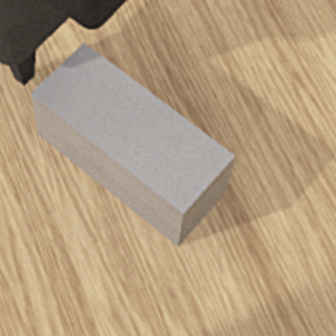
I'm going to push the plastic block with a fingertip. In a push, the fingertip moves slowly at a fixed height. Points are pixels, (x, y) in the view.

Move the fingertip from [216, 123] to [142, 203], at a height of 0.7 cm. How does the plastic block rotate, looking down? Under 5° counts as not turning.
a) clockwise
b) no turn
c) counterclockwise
a
